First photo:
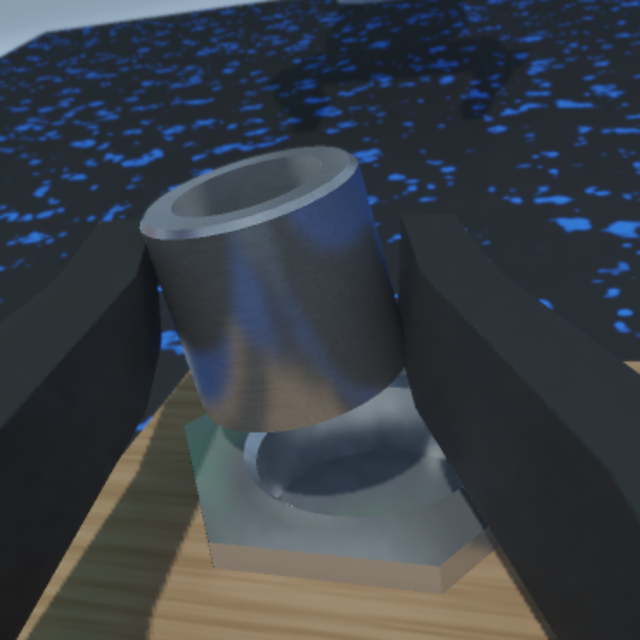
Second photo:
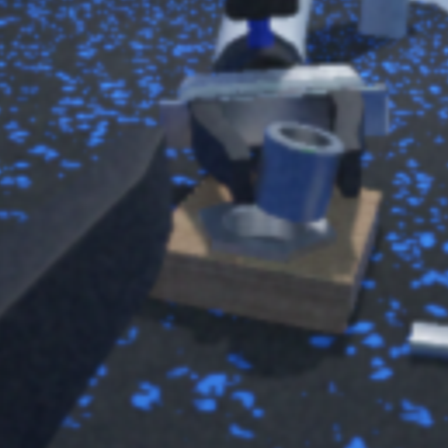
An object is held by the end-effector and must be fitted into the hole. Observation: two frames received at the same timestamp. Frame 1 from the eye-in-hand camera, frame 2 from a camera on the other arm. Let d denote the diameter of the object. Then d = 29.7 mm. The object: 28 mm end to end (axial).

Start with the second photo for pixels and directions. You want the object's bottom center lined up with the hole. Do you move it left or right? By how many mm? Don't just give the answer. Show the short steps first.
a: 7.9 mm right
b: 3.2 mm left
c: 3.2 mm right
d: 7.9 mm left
Bottom at (288, 205), hole at (266, 222)
Gap along the axis ≈ 9.1 mm
Pushed straight in, it lands at (286, 227)
Its miss has a component of 20.6 px right
Scale that way ≈ 2.6 px/mm
Offset = 20.6 / 2.6 = 7.9 mm
=> d
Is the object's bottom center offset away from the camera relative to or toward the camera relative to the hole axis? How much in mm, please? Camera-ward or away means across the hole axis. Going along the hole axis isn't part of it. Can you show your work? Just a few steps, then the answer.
The second photo: bottom at (288, 205), hole at (266, 222)
The first photo: bottom at (304, 371), hole at (368, 436)
Let g be the gap along the axis, d the offset away from the second photo's camera, and s the offset to the right in the second photo
s ≈ 7.9 mm
In the second photo it looks 7.0 mm out along the axis: 0.92 g + 0.4 d - 0.01 s = 7.0
In the first photo it looks 9.8 mm out along the axis: 0.84 g - 0.54 d + 0.06 s = 9.8
Solving: g = 9.1 mm, d = -3.2 mm
=> 3.2 mm toward
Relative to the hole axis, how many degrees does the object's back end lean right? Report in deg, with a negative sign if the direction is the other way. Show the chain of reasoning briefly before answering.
Bottom at (288, 205)
20 mm back along its center line: (300, 156)
If it were straight, that would be at (293, 155)
The difference has a component of 7.6 px right
At about 2.7 px/mm, that's 7.6 / 2.7 = 2.8 mm
Its back end leans asin(2.8 / 20) = 8° that way, so its bottom points left
=> 8
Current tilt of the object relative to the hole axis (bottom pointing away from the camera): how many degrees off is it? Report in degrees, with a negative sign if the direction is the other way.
0
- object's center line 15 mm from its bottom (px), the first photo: (274, 275)
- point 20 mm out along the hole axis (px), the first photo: (350, 306)
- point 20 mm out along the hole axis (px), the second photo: (270, 173)
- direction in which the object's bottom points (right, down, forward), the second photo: [-0.23, 0.93, 0.29]
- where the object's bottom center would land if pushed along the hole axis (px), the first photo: (313, 427)
